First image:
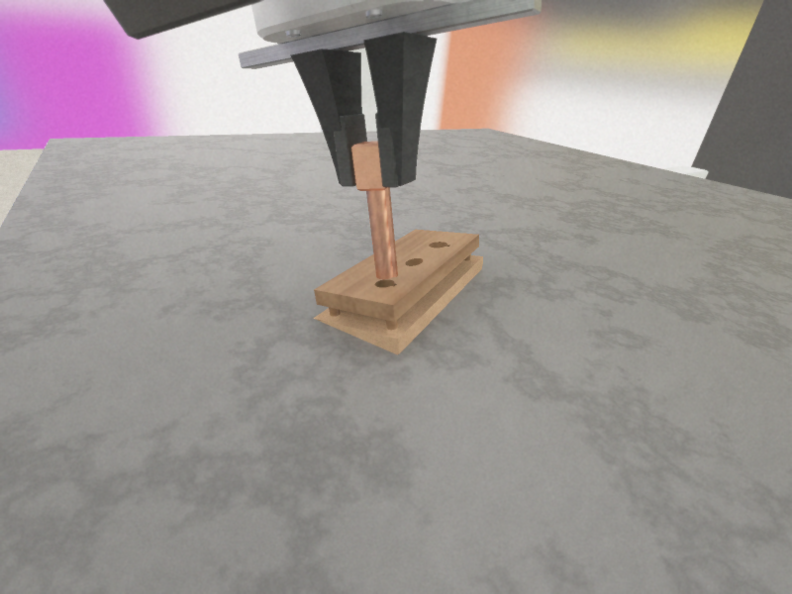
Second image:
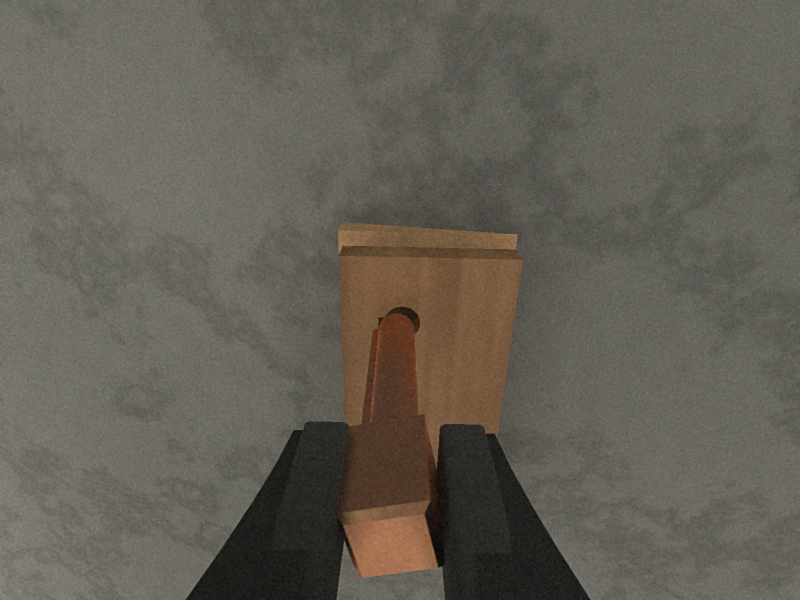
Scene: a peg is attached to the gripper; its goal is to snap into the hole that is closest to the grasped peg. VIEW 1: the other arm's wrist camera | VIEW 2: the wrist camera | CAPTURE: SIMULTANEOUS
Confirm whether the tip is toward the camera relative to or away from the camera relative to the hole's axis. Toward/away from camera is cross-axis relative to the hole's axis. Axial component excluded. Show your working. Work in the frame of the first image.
The first image: tip at [385, 275], hole at [384, 283]
The second image: tip at [396, 329], hole at [401, 323]
Let g be the gap along the axis, d the offset away from the first image's camera, and s the offset to the right in the first image
s ≈ 0.8 mm
In the first image it looks 3.5 mm out along the axis: 0.92 g + 0.4 d = 3.5
In the second image it looks -1.3 mm across the axis (right is positive): 0.55 d - 0.84 s = -1.3
Solving: g = 4.3 mm, d = -1.1 mm
Answer: Toward

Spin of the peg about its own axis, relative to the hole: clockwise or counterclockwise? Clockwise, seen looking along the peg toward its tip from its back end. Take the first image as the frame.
Counterclockwise
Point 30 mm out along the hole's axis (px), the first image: [377, 220]
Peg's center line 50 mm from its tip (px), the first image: [373, 162]
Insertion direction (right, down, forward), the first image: [0.09, 0.90, 0.43]
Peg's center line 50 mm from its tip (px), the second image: [393, 497]
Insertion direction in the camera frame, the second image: [0.00, -0.42, 0.91]
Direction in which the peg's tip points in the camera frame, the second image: [0.00, -0.42, 0.91]
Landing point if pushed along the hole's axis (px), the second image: [396, 321]
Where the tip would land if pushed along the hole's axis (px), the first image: [386, 284]
